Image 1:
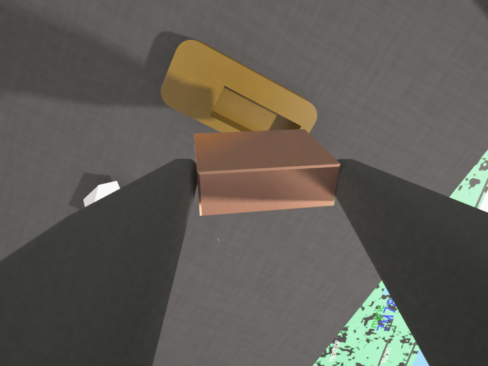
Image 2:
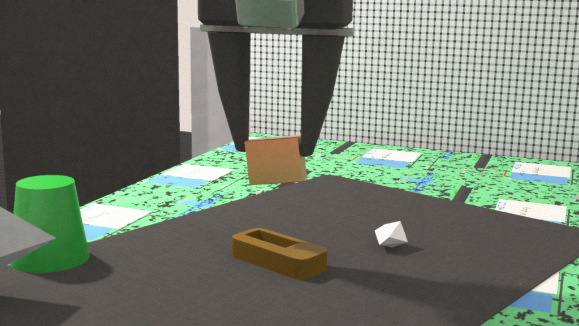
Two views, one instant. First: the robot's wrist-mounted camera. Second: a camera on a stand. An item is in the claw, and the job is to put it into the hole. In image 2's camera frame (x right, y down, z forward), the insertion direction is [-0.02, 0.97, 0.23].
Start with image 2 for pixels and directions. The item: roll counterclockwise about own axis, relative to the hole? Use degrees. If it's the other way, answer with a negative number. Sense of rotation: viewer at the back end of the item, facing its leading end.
27
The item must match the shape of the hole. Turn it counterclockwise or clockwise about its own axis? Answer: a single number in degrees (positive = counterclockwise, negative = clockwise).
-27
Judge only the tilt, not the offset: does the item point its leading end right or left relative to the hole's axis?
Right
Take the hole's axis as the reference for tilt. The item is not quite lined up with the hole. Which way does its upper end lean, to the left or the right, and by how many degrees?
To the left, 7°
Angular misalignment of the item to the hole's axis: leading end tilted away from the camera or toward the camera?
Toward
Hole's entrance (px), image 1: (256, 121)
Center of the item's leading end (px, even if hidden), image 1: (249, 148)
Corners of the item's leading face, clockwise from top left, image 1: (195, 134), (302, 130), (299, 161), (197, 167)
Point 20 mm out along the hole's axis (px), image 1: (258, 130)
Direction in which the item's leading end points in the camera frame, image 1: [-0.16, -0.45, 0.88]
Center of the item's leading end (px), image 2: (278, 182)
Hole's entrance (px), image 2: (271, 238)
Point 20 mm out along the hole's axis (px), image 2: (271, 215)
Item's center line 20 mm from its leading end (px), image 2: (275, 157)
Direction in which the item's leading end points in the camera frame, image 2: [0.11, 0.99, 0.13]
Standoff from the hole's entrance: 48.5 mm
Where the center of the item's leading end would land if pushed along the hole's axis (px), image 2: (277, 239)
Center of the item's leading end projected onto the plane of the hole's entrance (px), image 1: (246, 121)
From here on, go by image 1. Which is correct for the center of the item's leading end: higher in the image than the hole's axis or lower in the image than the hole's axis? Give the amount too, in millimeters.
Lower, 0.3 mm
